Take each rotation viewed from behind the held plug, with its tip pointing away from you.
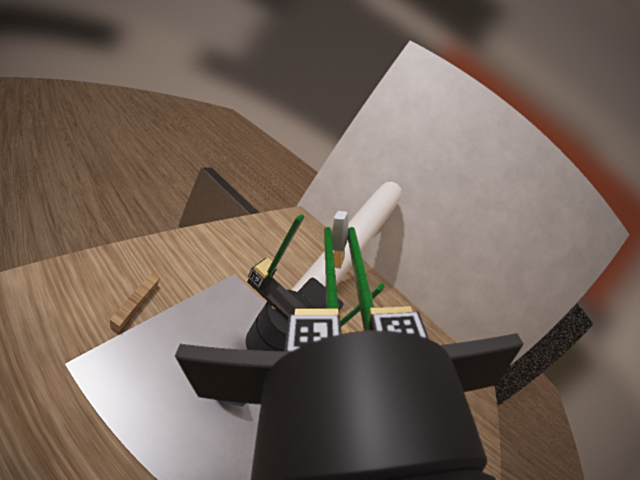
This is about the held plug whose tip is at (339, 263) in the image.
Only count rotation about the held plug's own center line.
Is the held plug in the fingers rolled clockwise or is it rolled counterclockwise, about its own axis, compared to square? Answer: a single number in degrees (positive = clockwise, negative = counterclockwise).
15.8
